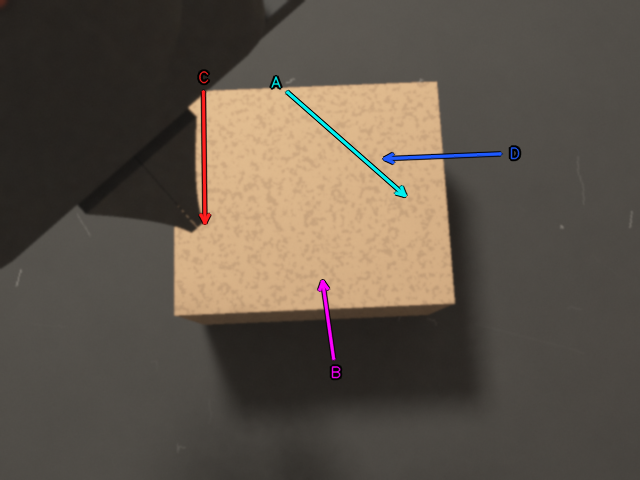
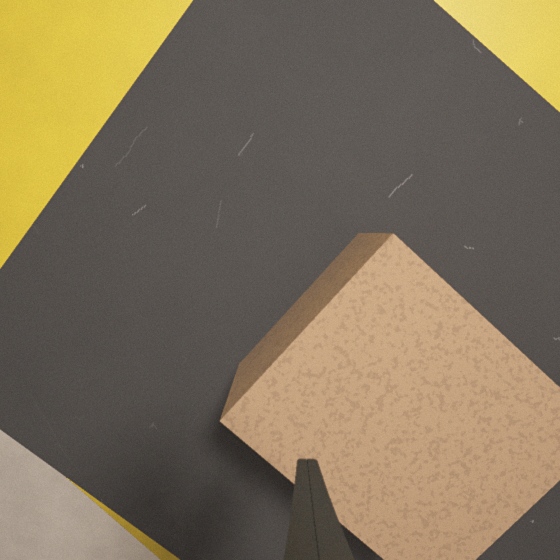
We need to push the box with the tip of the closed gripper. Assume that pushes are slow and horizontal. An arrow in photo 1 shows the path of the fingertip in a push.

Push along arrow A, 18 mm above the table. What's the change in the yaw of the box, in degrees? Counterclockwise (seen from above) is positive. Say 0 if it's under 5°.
-31
